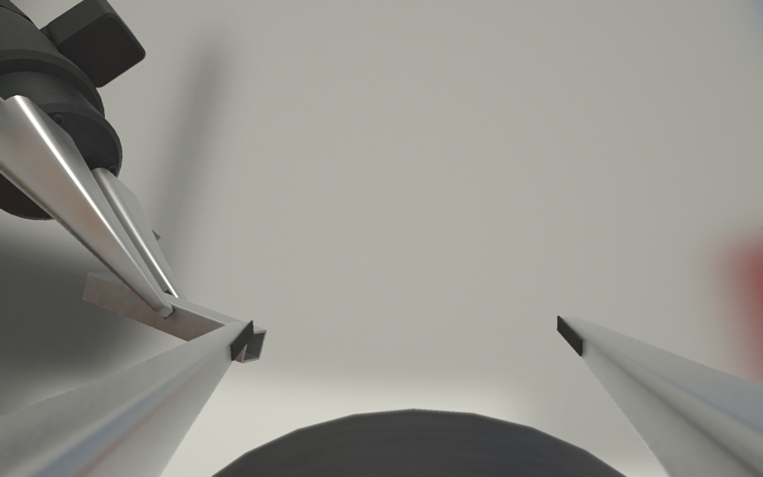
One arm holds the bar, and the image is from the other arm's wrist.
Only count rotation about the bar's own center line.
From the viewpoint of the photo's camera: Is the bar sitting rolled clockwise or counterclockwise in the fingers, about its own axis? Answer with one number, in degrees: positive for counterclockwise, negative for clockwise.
25
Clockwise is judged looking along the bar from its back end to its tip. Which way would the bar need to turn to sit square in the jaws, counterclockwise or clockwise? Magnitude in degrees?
Counterclockwise, 25 degrees
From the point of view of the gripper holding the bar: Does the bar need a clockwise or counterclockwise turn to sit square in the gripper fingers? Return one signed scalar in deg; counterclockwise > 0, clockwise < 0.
25
